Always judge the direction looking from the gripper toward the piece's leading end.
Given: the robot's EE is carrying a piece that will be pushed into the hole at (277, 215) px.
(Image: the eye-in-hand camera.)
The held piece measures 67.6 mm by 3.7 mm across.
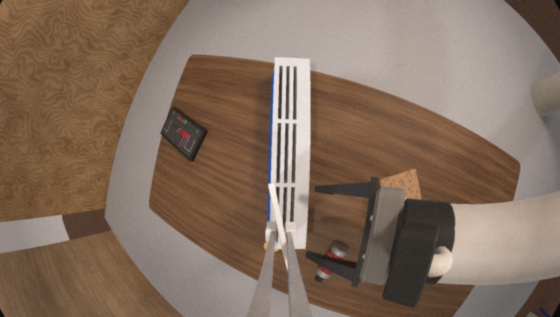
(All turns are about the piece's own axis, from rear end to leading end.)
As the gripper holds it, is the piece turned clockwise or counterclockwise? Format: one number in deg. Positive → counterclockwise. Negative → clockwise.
14
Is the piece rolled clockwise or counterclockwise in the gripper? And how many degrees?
Counterclockwise, 14°
